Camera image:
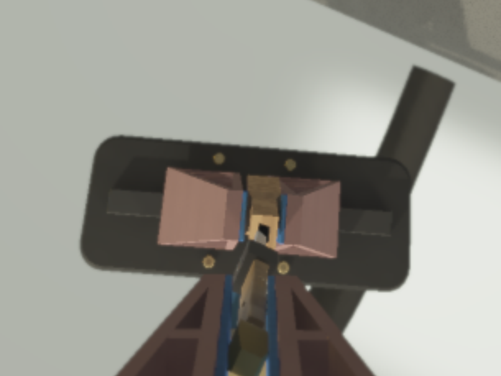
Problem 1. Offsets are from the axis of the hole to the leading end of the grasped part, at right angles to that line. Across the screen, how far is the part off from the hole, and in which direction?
2 mm to the left
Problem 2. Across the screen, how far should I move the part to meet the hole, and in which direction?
2 mm to the right
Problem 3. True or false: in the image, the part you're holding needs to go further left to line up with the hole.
False
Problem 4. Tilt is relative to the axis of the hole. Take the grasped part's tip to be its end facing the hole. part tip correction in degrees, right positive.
-2.6
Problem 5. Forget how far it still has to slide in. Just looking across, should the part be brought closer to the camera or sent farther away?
farther away
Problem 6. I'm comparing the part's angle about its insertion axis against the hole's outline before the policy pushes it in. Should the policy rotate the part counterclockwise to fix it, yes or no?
Yes.
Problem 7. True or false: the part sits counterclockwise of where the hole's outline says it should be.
False.
